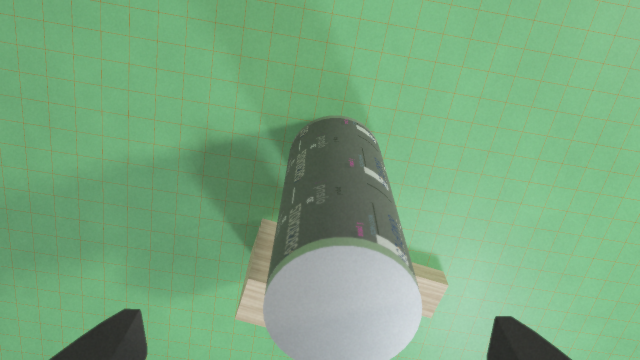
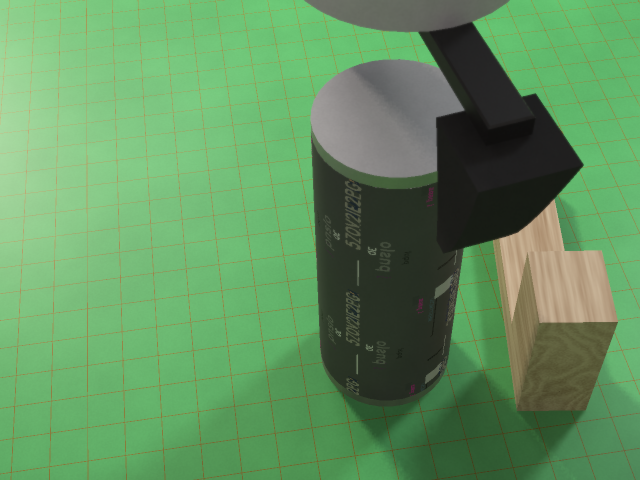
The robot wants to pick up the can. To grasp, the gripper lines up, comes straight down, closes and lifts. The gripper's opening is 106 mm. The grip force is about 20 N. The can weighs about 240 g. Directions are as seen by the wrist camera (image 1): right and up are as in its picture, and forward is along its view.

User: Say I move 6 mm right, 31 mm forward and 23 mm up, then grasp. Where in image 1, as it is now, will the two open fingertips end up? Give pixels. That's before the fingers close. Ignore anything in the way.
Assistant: [189, 241] and [476, 247]

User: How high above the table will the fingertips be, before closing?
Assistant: 109 mm

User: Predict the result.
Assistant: It's held firmly, and lifts cleanly.
